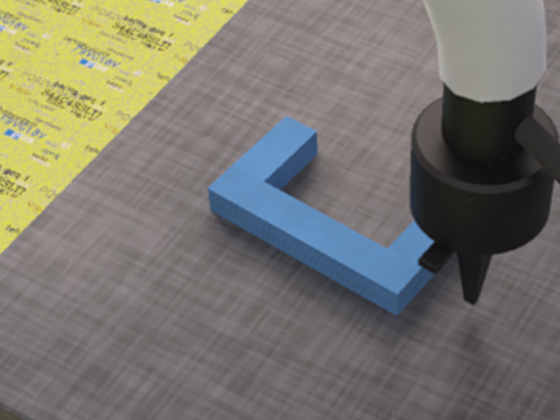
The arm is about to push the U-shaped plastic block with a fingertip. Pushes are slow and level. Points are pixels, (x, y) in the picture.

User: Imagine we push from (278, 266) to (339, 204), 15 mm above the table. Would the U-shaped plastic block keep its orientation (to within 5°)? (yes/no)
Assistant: yes
